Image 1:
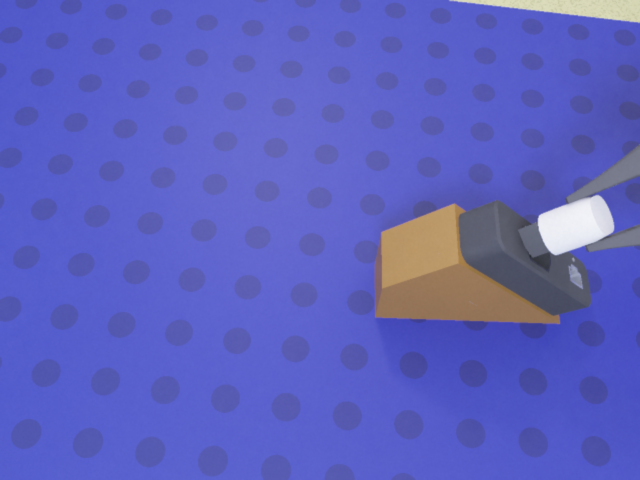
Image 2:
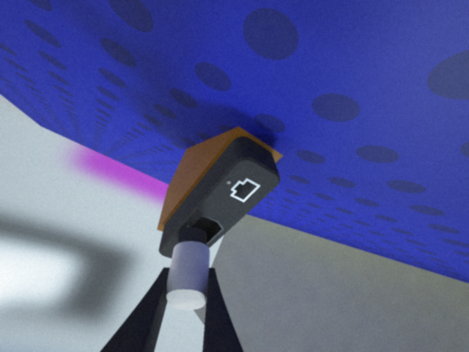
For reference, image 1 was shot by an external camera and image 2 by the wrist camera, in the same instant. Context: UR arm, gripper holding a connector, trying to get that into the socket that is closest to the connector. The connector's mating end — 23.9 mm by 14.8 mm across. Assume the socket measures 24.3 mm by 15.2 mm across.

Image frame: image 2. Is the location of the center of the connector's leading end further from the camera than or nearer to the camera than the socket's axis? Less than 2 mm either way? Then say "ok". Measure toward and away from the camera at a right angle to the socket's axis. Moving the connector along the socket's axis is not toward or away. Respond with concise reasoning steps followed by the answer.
Image 2: leading end at (194, 239), socket at (203, 232)
Image 1: leading end at (532, 240), socket at (537, 250)
Let g be the gap along the axis, d the offset away from image 2's camera, and s the offset to the right in image 2
s ≈ -5.4 mm
In image 2 it looks 4.4 mm out along the axis: 0.8 g + 0.6 d + 0.01 s = 4.4
In image 1 it looks -0.6 mm out along the axis: 0.92 g - 0.38 d = -0.6
Solving: g = 1.6 mm, d = 5.3 mm
=> Further

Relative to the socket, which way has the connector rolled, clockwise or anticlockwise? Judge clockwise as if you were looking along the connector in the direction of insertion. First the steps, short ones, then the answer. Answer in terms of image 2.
Across its leading end, its midline runs from (181, 239) to (206, 239)
Matched to the socket, that would run from (183, 235) to (204, 243)
So it's rolled about 32° anticlockwise
=> Anticlockwise

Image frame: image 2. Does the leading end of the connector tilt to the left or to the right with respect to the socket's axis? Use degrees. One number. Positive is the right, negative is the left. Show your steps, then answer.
Leading end at (194, 239)
30 mm back along its center line: (187, 290)
If it were straight, that would be at (189, 289)
The difference has a component of 1.9 px to the left
At about 2.01 px/mm, that's 1.9 / 2.01 = 0.9 mm
Its tail end leans asin(0.9 / 30) = 2° that way, so its leading end points to the right
=> 2

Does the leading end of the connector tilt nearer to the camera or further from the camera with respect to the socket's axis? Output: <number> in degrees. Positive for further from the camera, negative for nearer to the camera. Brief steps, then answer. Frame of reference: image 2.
Leading end at (194, 239)
30 mm back along its center line: (187, 290)
If it were straight, that would be at (189, 289)
The difference has a component of 0.3 px further from the camera
At about 0.92 px/mm, that's 0.3 / 0.92 = 0.3 mm
Its tail end leans asin(0.3 / 30) = 1° that way, so its leading end points nearer to the camera
=> -1

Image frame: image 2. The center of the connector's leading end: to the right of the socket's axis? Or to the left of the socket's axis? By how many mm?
5.4 mm left

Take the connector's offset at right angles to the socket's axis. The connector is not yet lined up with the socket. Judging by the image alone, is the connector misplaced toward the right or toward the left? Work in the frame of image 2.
Toward the left
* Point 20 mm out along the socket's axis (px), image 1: (576, 238)
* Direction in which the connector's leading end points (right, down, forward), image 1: [-0.71, 0.33, 0.62]
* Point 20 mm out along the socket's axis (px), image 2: (202, 263)
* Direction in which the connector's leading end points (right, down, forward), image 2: [-0.03, -0.63, 0.77]
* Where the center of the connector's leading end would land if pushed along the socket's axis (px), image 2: (194, 237)
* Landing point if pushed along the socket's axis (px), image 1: (529, 241)

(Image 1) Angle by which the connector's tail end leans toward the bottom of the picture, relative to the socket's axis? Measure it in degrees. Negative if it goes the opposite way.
-2

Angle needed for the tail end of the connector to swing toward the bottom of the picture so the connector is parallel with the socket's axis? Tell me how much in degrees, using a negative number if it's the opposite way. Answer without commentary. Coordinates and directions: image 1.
2
